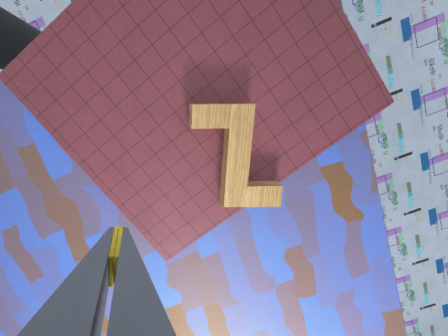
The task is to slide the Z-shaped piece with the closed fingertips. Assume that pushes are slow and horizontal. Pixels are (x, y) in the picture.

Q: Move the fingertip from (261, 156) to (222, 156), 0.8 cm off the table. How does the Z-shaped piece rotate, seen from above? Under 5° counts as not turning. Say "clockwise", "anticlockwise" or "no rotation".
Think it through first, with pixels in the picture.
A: In the picture, it goes mostly left.
The center of mass is at (236, 156).
The push's line passes through the center of mass.
Pushing left, through the center of mass, slides it with almost no turn.
Answer: no rotation
